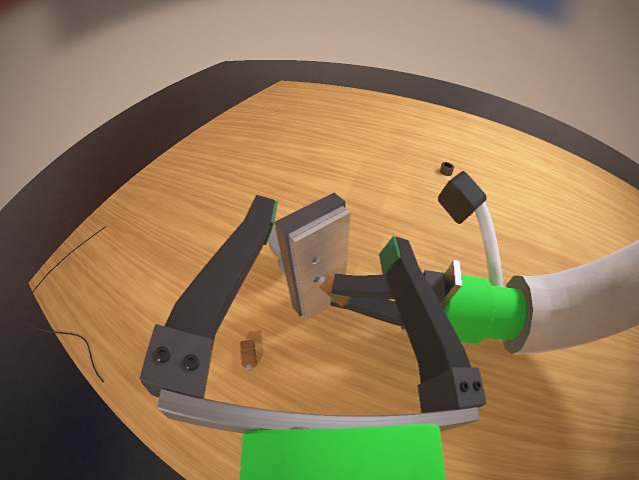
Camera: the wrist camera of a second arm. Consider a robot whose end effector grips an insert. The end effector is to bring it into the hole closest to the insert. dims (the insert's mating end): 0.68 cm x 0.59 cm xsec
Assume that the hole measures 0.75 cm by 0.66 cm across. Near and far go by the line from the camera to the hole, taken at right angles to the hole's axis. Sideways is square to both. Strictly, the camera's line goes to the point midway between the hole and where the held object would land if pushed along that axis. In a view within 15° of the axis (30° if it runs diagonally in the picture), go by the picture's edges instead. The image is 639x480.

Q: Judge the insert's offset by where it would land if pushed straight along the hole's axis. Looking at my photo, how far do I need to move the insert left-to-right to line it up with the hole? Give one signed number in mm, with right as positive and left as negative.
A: -3 mm
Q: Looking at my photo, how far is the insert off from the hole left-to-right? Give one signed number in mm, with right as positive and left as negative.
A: +3 mm
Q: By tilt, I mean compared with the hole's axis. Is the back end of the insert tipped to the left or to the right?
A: right
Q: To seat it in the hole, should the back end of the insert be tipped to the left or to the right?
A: left
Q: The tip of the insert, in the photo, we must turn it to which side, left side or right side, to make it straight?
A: right
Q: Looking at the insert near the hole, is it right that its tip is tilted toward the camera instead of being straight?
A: Yes
